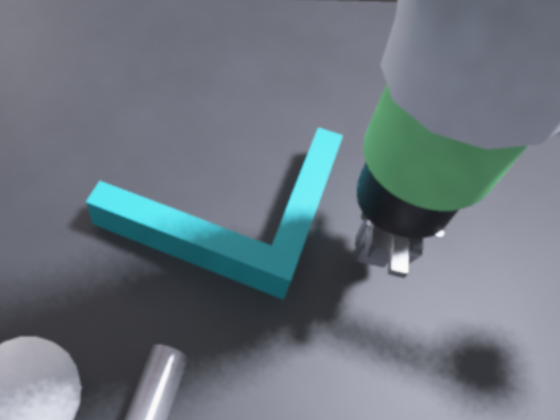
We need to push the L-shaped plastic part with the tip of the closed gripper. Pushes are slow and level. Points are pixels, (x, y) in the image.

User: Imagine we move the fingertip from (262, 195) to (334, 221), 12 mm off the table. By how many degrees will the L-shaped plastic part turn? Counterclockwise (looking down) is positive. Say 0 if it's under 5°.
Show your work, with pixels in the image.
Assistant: In the image, it goes mostly right.
The center of mass is at (241, 221).
The push's line passes above the center of mass.
Pushing right, above the center of mass, turns it clockwise.
Answer: -12
